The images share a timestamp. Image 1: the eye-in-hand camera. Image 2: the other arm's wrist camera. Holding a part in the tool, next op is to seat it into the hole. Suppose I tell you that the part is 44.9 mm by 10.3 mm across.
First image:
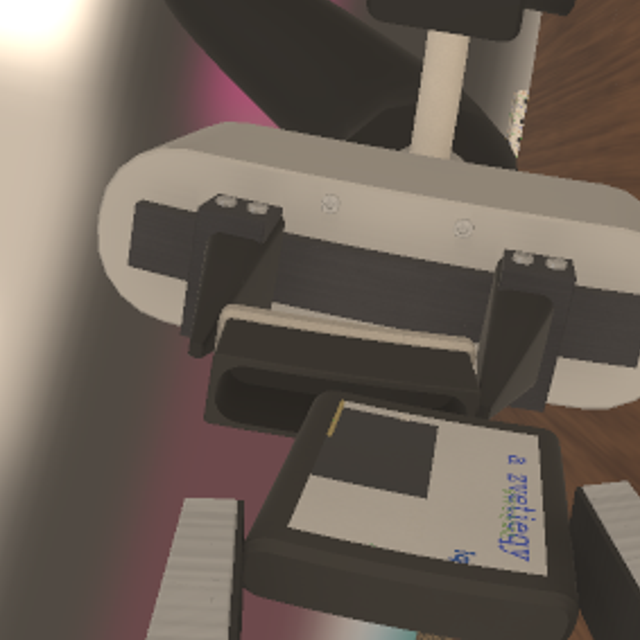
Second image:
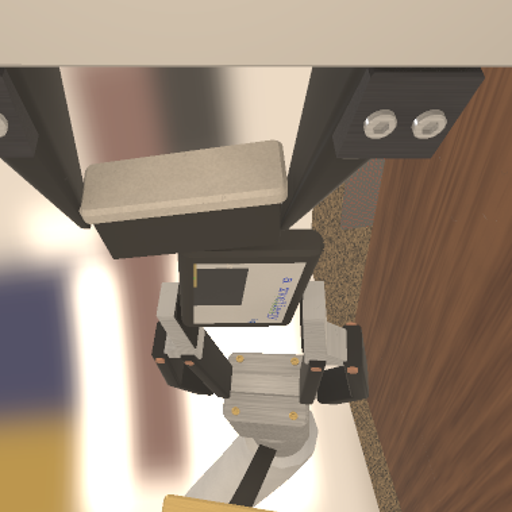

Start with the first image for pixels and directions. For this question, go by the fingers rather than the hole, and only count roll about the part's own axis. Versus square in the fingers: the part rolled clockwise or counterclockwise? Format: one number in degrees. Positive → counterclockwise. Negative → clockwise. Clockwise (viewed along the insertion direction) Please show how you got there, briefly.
Across its leading end, its midline runs from x=320, y=409 to x=550, y=451
Square in the fingers, that would run from x=318, y=423 to x=553, y=437
So it's rolled about 8° clockwise
=> -8
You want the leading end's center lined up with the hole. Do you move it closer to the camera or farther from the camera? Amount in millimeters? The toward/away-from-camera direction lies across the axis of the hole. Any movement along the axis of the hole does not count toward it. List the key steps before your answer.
The first image: leading end at x=435, y=432, hole at x=341, y=410
The second image: leading end at x=250, y=240, hole at x=193, y=231
Let g be the gap along the axis, d the offset away from the first image's camera, and s the offset to the right in the first image
s ≈ 16.4 mm
In the first image it looks 4.1 mm out along the axis: 0.46 g + 0.89 d - 0.09 s = 4.1
In the second image it looks 7.0 mm out along the axis: 0.61 g - 0.71 d + 0.35 s = 7.0
Solving: g = 5.8 mm, d = 3.2 mm
=> 3.2 mm closer
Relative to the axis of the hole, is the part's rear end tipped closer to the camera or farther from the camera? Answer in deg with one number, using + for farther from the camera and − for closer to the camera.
-3
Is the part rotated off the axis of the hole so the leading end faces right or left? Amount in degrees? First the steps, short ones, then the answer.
Leading end at x=435, y=432
50 mm back along its center line: x=407, y=593
If it were straight, that would be at x=463, y=603
The difference has a component of 55.9 px left
At about 7.76 px/mm, that's 55.9 / 7.76 = 7.2 mm
Its rear end leans asin(7.2 / 50) = 8° that way, so its leading end points right
=> 8 deg right
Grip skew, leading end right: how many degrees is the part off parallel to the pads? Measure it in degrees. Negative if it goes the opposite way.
13
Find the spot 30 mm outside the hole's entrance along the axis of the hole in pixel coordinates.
x=339, y=495
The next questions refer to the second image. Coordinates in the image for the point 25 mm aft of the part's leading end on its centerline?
x=242, y=282
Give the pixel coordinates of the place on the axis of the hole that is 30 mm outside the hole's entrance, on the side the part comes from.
x=206, y=281
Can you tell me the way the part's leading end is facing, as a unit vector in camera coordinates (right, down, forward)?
[-0.04, -0.47, -0.88]
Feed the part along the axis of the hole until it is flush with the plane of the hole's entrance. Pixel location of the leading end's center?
x=249, y=228
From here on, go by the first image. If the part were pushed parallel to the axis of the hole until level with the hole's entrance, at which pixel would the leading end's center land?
x=432, y=417
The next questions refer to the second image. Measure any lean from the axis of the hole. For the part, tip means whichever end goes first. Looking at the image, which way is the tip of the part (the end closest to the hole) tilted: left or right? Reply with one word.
right
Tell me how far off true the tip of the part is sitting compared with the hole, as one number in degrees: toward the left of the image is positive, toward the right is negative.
-9°
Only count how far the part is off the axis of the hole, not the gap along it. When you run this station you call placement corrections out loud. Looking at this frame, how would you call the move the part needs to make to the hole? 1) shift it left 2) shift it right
1
